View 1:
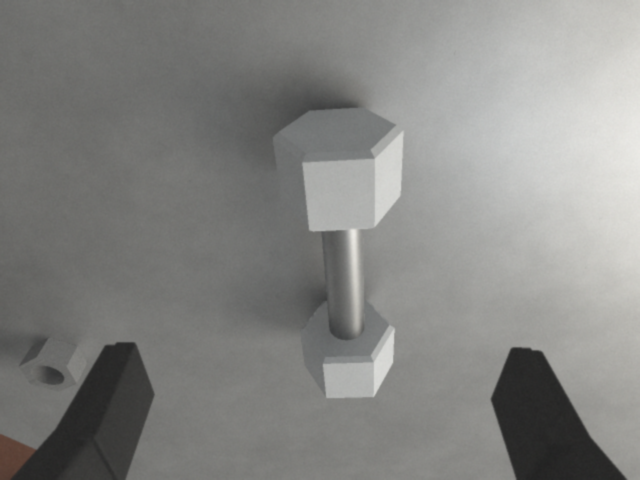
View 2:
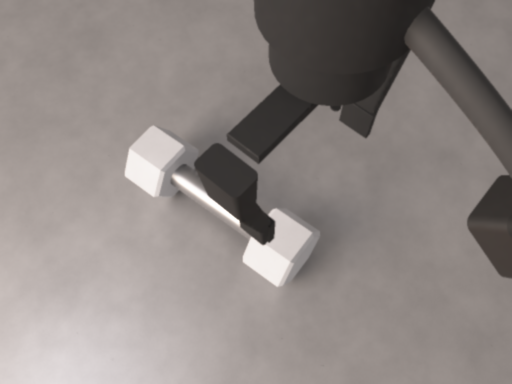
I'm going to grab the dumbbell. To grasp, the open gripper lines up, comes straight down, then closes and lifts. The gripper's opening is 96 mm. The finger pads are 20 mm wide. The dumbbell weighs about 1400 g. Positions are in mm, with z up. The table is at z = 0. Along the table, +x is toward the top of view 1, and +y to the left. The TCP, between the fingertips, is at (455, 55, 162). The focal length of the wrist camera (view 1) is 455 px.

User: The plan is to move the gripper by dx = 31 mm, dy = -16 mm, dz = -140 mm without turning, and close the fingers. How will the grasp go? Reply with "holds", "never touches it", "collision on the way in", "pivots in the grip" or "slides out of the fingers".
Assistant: never touches it

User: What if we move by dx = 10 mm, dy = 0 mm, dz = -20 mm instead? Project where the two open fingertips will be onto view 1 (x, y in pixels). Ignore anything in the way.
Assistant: (160, 291) and (487, 295)

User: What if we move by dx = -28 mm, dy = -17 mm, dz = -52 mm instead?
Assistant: (245, 305) and (485, 308)

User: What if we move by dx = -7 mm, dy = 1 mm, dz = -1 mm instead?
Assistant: (148, 383) and (487, 388)
